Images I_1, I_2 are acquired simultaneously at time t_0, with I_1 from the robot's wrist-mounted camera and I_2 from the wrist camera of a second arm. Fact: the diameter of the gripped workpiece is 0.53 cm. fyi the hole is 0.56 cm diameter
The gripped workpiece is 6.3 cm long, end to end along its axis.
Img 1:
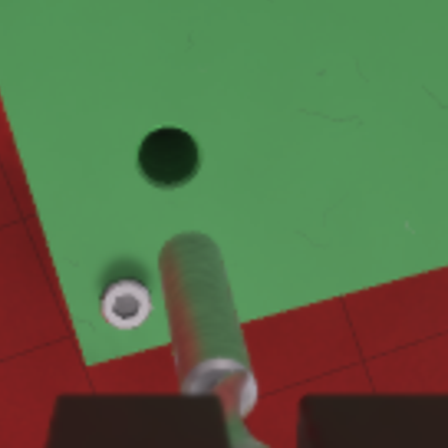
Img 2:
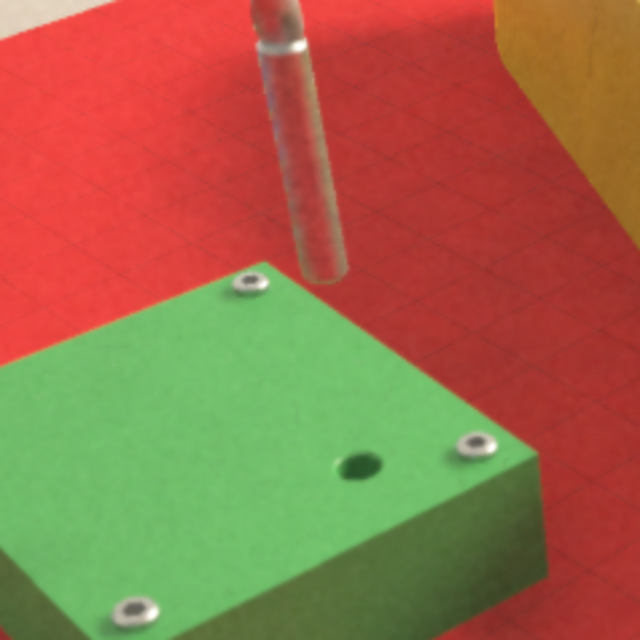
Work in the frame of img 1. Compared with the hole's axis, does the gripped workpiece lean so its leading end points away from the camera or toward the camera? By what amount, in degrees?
away, 1°
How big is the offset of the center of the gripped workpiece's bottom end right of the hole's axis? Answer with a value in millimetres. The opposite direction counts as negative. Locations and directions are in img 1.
0
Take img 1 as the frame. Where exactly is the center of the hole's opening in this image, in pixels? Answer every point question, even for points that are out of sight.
(168, 156)
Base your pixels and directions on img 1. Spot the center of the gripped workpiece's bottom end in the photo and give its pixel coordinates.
(189, 259)
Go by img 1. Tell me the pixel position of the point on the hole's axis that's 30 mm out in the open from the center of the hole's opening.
(191, 270)
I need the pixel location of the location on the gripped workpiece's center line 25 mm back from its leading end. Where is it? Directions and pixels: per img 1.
(215, 376)
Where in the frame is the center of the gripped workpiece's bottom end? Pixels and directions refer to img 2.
(325, 274)
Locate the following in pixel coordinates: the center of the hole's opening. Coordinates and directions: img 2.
(358, 465)
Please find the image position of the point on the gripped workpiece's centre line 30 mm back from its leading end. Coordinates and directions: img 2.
(278, 25)
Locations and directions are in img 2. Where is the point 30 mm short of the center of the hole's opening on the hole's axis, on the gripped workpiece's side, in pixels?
(322, 255)
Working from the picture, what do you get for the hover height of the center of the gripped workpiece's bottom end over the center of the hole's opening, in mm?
27 mm
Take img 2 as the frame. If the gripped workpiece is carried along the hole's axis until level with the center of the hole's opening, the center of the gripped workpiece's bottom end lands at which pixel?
(357, 465)
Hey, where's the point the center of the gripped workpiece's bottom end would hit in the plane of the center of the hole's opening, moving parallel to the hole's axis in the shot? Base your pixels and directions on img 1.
(168, 156)
